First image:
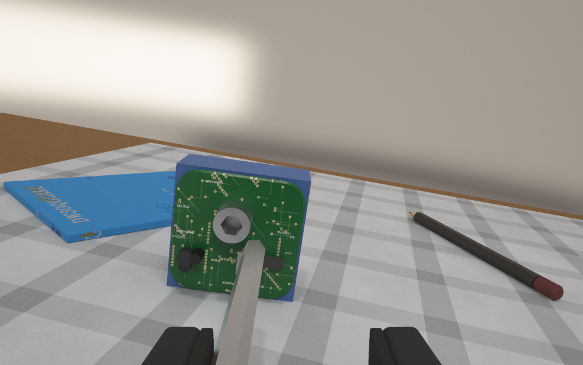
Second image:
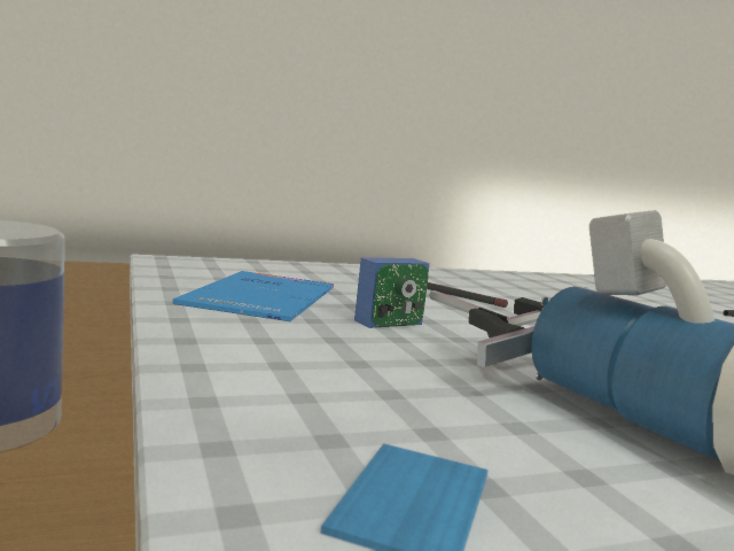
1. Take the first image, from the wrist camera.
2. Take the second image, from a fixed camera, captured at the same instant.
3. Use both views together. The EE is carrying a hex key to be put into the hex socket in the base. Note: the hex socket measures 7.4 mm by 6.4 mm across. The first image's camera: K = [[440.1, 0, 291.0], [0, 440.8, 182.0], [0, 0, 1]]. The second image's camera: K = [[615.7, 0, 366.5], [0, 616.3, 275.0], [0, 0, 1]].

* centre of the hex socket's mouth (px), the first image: (231, 225)
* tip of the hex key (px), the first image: (254, 248)
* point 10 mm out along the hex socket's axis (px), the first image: (227, 236)
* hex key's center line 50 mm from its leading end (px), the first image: (233, 345)
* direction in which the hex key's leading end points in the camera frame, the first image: [0.00, -0.23, 0.97]
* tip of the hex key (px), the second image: (432, 294)
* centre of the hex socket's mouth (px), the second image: (409, 288)
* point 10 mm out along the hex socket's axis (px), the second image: (417, 291)
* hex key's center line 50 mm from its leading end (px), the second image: (482, 313)
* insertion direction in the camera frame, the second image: [-0.54, -0.21, 0.81]
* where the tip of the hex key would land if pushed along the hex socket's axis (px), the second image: (419, 289)
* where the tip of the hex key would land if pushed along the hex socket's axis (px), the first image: (258, 232)
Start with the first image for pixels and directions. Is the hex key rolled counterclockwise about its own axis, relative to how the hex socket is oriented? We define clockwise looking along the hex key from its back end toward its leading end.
yes
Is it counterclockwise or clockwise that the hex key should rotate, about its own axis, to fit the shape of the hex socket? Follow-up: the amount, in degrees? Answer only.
clockwise, 8°
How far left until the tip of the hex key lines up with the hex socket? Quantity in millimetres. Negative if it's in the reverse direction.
9.1
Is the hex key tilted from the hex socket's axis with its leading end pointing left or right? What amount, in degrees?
0°
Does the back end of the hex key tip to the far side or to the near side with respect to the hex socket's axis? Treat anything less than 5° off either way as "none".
none
